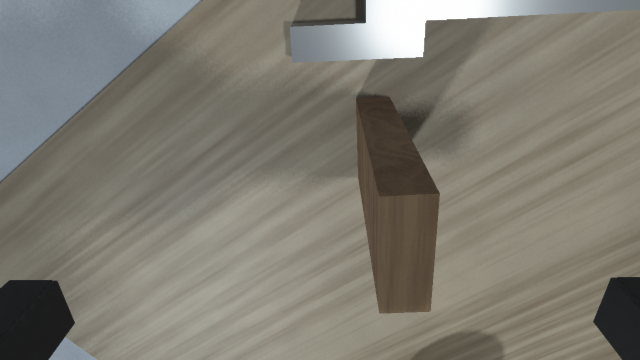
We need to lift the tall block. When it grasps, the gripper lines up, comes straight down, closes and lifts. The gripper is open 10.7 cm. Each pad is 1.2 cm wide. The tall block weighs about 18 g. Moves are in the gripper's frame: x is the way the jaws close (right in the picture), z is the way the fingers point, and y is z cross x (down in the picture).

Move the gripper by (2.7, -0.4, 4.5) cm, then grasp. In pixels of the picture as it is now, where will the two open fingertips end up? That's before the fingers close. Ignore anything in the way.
(239, 182) and (604, 178)

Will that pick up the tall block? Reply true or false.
true

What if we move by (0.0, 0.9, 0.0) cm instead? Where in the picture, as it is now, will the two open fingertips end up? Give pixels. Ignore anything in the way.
(81, 334) and (588, 333)
